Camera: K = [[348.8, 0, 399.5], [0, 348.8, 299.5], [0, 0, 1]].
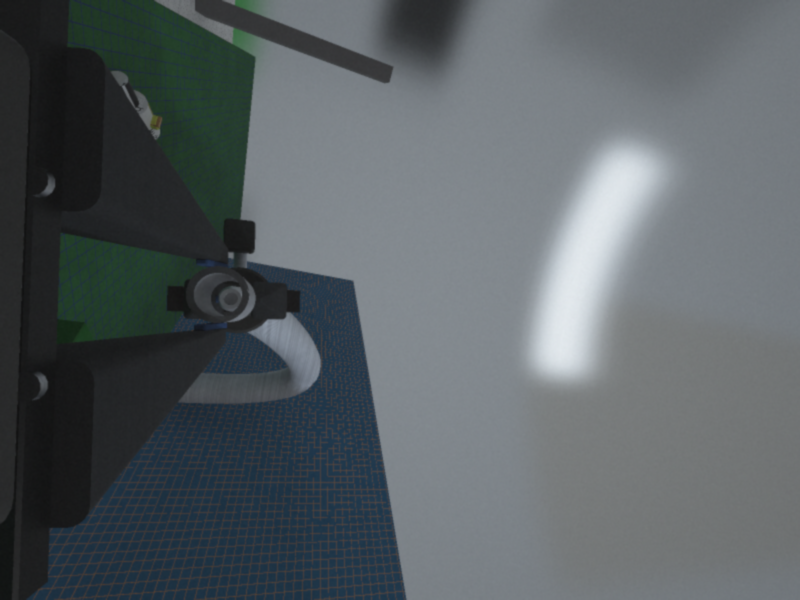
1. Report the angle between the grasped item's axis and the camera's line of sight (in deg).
8°

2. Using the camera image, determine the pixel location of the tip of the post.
(230, 298)

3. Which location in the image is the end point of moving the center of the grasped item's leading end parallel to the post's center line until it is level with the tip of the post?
(244, 299)

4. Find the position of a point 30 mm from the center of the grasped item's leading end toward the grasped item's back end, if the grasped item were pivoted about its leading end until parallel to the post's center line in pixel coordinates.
(219, 297)

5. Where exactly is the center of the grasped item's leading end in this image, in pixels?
(230, 298)

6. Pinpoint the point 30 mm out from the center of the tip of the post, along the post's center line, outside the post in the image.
(222, 298)

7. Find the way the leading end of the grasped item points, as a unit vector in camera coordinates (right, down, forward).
[-0.32, 0.04, 0.95]

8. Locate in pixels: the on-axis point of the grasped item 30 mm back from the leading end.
(219, 294)

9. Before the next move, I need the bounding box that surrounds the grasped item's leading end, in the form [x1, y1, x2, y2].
[204, 275, 255, 321]

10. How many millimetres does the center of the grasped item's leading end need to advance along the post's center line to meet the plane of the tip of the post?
Hard to tell from nearly end-on: about 53 to 78 mm. A look from the side would settle it.

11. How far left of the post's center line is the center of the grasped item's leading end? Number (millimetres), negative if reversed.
-7.8

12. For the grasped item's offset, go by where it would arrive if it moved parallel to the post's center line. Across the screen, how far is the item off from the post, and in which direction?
7.8 mm to the right

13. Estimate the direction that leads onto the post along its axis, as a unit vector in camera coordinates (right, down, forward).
[-0.31, 0.01, 0.95]

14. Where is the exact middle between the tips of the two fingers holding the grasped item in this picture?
(223, 295)
